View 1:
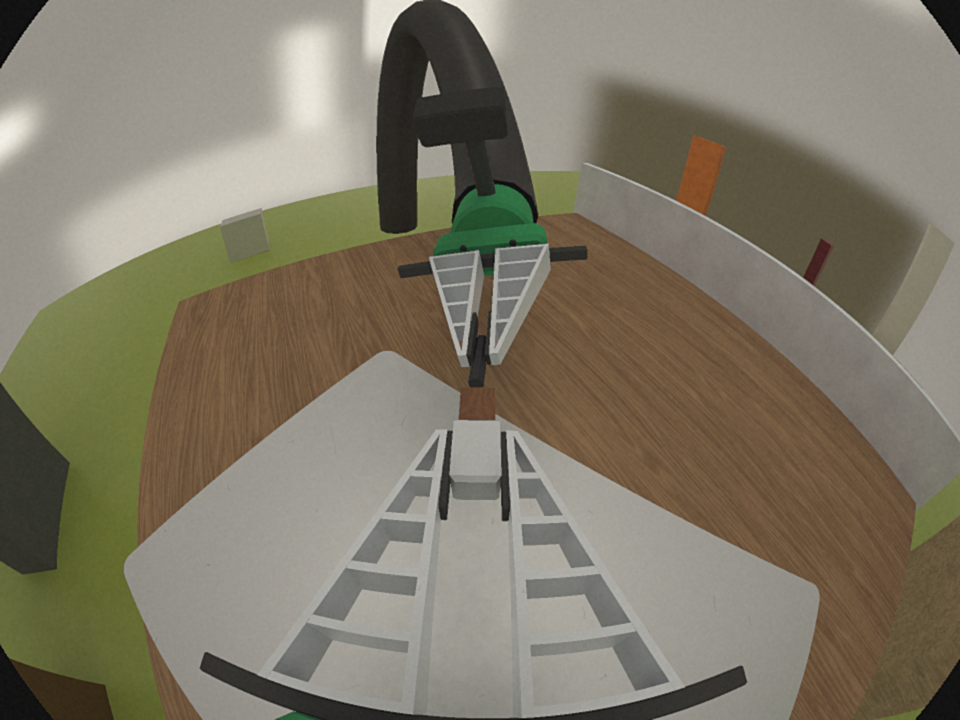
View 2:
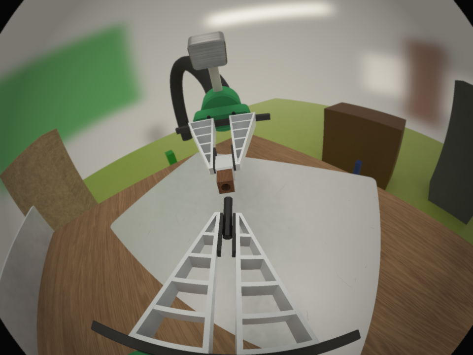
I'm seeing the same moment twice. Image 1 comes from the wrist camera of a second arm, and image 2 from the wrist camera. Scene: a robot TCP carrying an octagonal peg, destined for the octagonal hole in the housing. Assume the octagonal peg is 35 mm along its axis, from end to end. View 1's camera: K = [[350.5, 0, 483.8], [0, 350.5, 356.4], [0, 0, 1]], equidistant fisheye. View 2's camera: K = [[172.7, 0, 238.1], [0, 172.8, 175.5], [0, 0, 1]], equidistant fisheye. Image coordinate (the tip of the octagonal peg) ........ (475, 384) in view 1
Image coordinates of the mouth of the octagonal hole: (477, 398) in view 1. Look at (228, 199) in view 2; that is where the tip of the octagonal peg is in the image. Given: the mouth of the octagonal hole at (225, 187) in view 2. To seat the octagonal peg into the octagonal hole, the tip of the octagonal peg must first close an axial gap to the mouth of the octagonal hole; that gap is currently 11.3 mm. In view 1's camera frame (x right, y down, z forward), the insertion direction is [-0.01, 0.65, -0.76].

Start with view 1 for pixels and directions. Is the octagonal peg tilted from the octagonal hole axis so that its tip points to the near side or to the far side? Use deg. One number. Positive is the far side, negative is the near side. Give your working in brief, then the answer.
Tip at (475, 384)
30 mm back along its center line: (481, 345)
If it were straight, that would be at (477, 341)
The difference has a component of 3.3 px to the far side
At about 1.54 px/mm, that's 3.3 / 1.54 = 2.1 mm
Its rear end leans asin(2.1 / 30) = 4° that way, so its tip points to the near side
So: -4

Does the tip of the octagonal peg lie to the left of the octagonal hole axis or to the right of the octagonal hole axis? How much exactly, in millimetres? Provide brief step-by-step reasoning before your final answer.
Tip at (475, 384), octagonal hole at (477, 398)
Gap along the axis ≈ 11.3 mm
Pushed straight in, it lands at (475, 403)
Its miss has a component of 2.5 px left
Scale that way ≈ 2.41 px/mm
Offset = 2.5 / 2.41 = 1.0 mm
So: 1.0 mm left

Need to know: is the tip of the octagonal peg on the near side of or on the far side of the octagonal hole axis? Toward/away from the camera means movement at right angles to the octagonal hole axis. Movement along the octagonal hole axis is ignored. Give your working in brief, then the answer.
View 1: tip at (475, 384), octagonal hole at (477, 398)
View 2: tip at (228, 199), octagonal hole at (225, 187)
Let g be the gap along the axis, d the offset away from view 1's camera, and s the offset to the right in view 1
s ≈ -1.0 mm
In view 1 it looks 6.2 mm out along the axis: 0.74 g - 0.67 d = 6.2
In view 2 it looks 9.4 mm out along the axis: 0.64 g + 0.76 d + 0.12 s = 9.4
Solving: g = 11.2 mm, d = 3.1 mm
So: far side

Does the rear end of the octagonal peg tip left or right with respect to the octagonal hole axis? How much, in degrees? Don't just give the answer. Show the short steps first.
Tip at (475, 384)
30 mm back along its center line: (481, 345)
If it were straight, that would be at (477, 341)
The difference has a component of 4.4 px right
At about 1.97 px/mm, that's 4.4 / 1.97 = 2.2 mm
Its rear end leans asin(2.2 / 30) = 4° that way, so its tip points left
So: 4° right
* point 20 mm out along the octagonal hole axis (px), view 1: (478, 365)
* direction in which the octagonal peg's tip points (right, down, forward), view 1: [-0.08, 0.59, -0.80]
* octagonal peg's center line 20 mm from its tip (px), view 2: (227, 219)
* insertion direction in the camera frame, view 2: [-0.08, -0.59, 0.81]
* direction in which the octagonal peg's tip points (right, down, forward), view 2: [-0.02, -0.65, 0.76]
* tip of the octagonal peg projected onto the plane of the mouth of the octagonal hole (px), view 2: (227, 189)
